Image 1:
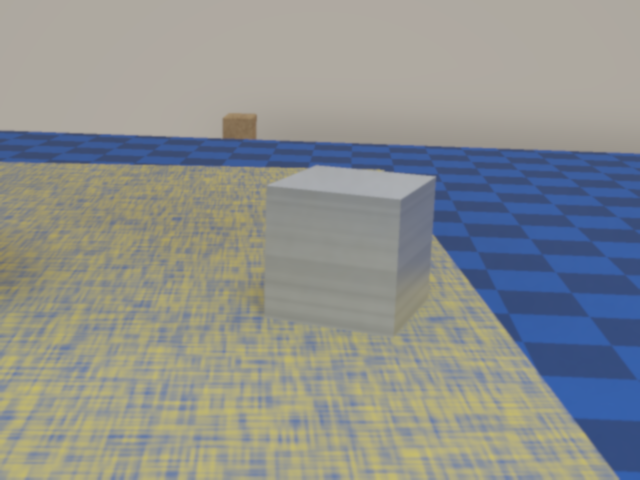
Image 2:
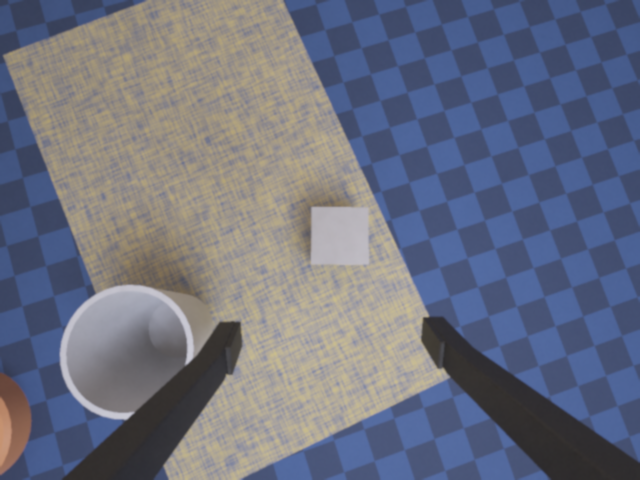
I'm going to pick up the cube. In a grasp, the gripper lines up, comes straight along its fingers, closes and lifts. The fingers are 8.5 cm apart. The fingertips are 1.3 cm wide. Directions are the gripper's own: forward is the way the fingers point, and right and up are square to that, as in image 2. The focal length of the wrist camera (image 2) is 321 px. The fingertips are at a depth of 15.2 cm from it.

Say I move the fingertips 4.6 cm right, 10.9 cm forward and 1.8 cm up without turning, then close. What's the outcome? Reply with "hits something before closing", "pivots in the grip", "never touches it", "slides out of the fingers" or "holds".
hits something before closing

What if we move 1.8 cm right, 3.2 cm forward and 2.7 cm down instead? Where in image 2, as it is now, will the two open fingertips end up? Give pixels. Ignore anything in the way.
(286, 343) and (428, 340)

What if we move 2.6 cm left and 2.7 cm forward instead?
(204, 307) and (359, 304)
